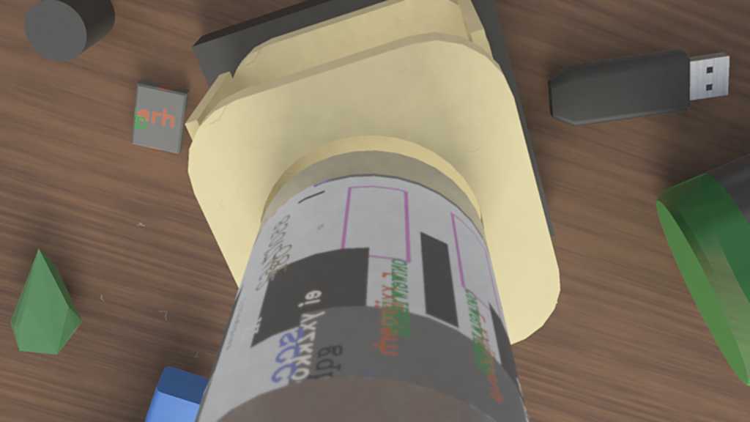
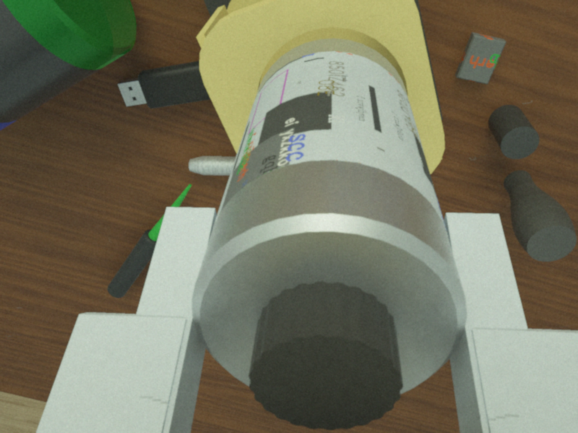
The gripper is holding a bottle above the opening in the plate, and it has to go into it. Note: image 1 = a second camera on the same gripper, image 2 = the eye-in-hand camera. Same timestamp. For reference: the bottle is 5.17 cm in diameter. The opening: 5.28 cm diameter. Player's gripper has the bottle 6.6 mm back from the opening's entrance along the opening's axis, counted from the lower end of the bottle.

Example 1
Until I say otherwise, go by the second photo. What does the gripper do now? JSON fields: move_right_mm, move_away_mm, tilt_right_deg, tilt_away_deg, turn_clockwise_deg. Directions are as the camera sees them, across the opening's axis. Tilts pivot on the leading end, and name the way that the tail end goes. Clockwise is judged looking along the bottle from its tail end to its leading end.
{"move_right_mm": 0.2, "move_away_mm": -0.4, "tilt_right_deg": 0, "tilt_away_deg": 0, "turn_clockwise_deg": 0}
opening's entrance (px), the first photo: [371, 241]
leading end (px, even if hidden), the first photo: [371, 253]
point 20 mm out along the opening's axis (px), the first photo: [369, 285]
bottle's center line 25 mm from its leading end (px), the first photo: [368, 314]
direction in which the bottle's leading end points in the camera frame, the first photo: [0.02, -0.44, 0.90]
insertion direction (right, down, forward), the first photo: [0.02, -0.44, 0.90]
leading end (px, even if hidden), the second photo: [330, 113]
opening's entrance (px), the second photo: [331, 104]
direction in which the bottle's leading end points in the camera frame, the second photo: [0.08, -0.59, 0.81]
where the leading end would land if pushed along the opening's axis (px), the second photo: [330, 105]
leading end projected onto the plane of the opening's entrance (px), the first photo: [372, 239]
